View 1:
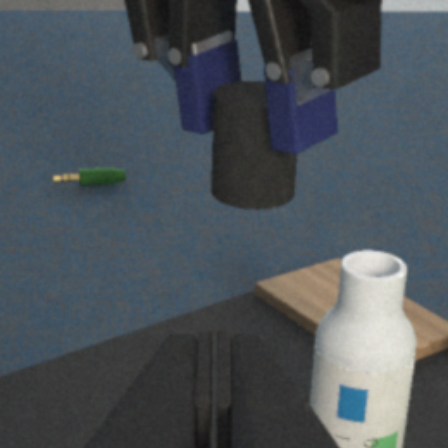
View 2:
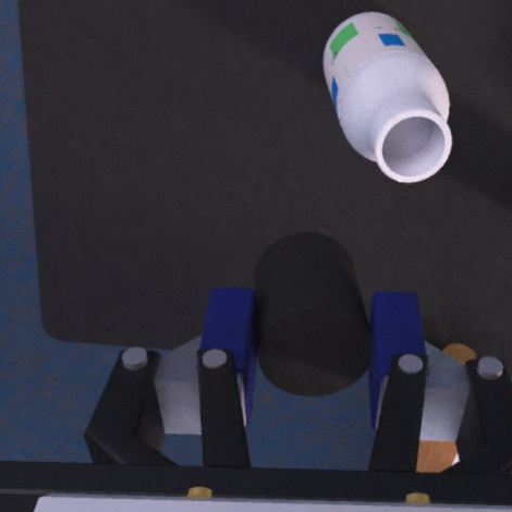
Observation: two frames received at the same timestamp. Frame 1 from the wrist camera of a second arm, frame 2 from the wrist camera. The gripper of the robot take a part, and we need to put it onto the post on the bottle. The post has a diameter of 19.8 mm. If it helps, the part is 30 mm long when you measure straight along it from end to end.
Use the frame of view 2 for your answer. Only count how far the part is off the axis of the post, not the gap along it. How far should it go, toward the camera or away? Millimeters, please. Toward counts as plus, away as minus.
+13.3 mm
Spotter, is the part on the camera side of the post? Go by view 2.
No
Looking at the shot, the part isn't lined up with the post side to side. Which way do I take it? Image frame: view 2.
Right
